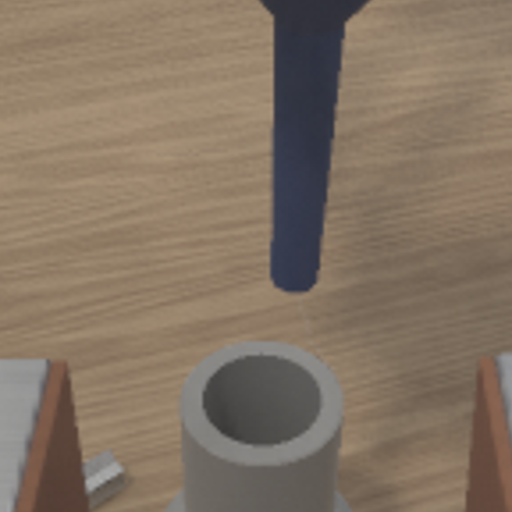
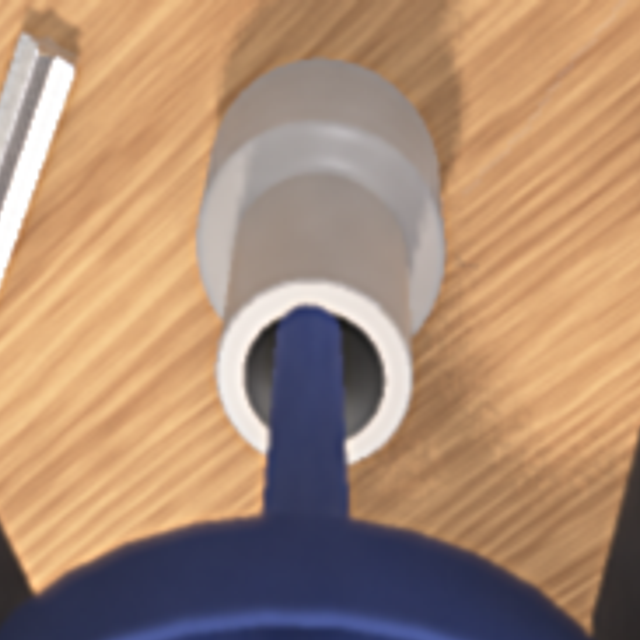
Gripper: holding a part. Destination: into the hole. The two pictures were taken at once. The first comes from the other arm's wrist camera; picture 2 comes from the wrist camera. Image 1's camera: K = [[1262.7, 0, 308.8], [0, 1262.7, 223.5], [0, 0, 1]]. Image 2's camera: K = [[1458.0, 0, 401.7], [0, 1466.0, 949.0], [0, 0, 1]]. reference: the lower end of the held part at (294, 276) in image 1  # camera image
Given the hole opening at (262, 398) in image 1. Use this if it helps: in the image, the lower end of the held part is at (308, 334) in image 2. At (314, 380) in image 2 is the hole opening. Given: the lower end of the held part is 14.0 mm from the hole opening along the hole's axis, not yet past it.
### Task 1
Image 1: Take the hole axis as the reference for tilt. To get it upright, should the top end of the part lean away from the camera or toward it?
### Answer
away
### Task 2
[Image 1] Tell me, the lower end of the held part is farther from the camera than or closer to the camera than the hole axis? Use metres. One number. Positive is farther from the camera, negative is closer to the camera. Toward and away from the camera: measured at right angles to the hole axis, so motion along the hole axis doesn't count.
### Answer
0.0114
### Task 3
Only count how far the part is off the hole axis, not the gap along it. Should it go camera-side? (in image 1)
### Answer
Yes.
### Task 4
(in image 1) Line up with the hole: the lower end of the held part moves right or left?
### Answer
Left
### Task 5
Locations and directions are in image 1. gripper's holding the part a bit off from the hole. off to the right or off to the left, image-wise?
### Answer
to the right
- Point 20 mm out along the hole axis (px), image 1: (264, 301)
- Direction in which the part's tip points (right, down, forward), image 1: [-0.05, 0.73, 0.68]
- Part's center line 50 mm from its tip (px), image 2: (304, 611)
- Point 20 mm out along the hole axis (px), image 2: (309, 465)
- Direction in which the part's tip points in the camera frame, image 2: [-0.03, -0.75, 0.66]
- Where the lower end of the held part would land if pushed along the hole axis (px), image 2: (312, 279)
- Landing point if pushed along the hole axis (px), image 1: (291, 342)
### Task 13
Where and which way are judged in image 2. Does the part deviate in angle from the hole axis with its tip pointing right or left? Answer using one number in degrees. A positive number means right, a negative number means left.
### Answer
-1.3
